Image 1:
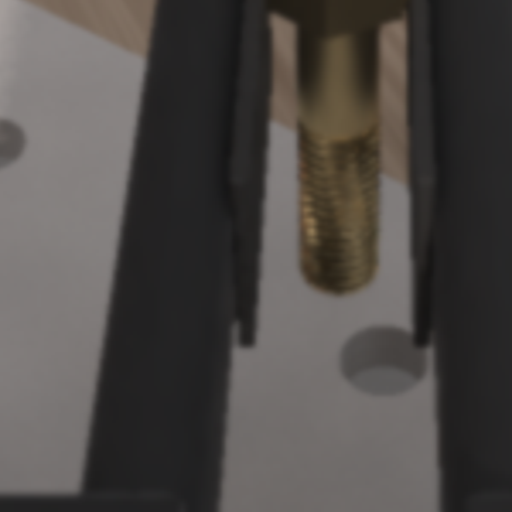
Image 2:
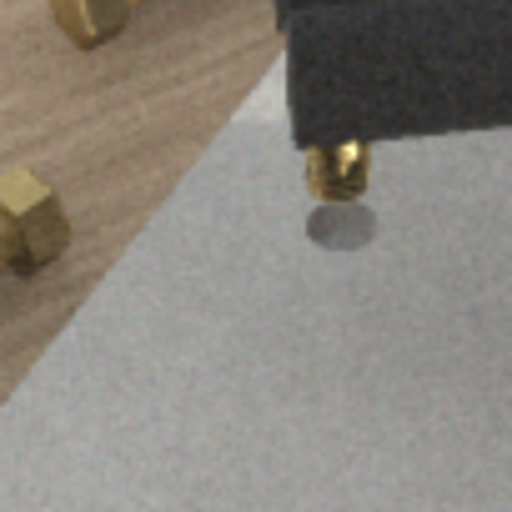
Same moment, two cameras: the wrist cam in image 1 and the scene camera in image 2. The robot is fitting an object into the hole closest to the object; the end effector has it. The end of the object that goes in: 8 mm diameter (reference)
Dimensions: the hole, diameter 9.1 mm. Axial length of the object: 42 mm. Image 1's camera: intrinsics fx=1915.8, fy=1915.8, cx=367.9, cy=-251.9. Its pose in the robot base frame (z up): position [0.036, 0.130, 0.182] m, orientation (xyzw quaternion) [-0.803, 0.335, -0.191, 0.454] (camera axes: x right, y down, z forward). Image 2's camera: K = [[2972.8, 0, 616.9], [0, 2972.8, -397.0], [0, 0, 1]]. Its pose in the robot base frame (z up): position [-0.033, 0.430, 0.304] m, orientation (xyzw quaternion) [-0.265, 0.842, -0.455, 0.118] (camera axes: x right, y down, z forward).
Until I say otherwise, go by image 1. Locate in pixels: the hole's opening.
(383, 360)
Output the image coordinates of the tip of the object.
(339, 267)
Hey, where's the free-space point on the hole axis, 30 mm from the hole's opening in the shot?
(385, 135)
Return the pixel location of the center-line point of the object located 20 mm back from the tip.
(338, 113)
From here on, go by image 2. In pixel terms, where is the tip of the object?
(337, 182)
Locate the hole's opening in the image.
(341, 225)
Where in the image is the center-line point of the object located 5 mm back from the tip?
(337, 152)
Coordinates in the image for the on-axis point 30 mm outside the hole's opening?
(339, 46)
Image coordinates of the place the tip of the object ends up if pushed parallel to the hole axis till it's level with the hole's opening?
(338, 251)
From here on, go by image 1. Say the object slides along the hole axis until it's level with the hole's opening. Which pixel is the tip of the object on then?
(339, 353)
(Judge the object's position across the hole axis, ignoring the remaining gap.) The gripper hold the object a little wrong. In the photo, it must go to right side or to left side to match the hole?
Right side
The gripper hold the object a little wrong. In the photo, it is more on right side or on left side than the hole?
Left side
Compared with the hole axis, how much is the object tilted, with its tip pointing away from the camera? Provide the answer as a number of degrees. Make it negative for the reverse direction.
1
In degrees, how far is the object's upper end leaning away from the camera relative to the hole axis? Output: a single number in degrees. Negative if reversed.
-1
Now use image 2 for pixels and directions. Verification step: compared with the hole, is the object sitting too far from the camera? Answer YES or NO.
NO
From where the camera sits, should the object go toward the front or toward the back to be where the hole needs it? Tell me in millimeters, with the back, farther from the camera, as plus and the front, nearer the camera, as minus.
+4.5 mm
